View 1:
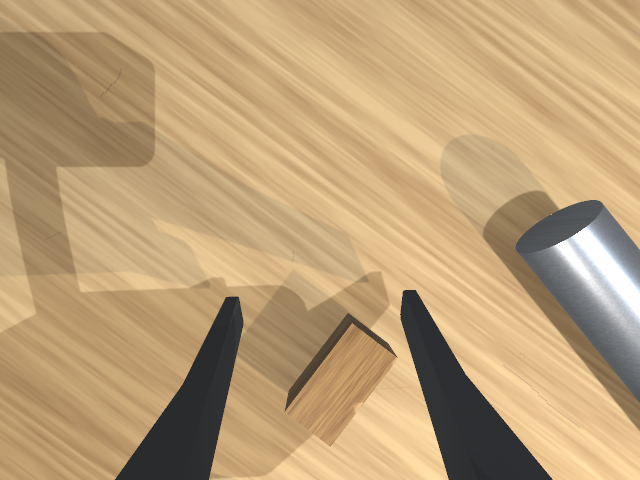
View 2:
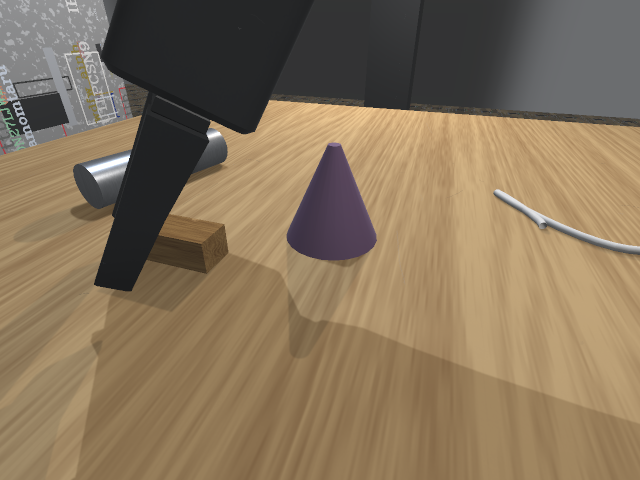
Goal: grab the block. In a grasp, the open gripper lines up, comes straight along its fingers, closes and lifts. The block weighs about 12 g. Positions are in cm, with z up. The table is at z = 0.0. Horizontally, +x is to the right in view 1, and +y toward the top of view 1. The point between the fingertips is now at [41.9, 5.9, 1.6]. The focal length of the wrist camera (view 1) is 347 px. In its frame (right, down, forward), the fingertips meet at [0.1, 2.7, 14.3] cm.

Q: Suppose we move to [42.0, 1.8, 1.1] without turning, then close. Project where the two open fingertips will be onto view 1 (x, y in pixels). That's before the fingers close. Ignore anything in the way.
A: [245, 402] and [399, 396]

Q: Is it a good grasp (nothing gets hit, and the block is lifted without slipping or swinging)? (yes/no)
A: yes
